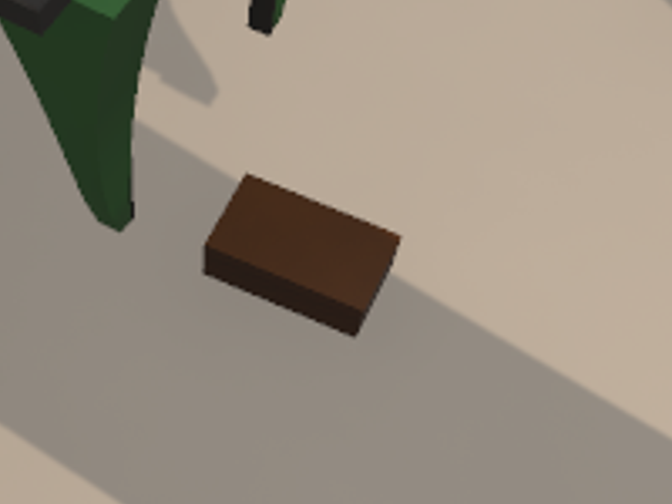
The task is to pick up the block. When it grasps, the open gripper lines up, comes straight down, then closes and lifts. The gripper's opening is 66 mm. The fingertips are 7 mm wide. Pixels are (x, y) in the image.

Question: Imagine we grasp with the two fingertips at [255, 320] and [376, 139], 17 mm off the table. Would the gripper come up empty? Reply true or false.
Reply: true
